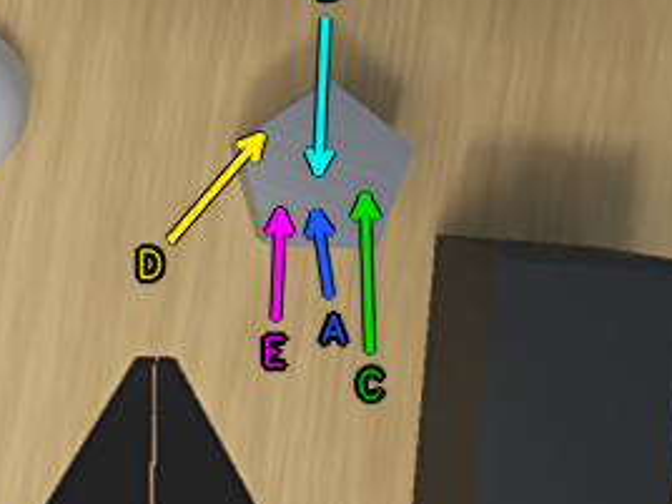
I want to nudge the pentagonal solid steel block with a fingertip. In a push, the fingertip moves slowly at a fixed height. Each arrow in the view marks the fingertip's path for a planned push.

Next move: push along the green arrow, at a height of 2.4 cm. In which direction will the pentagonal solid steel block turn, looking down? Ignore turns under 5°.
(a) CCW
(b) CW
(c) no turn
a
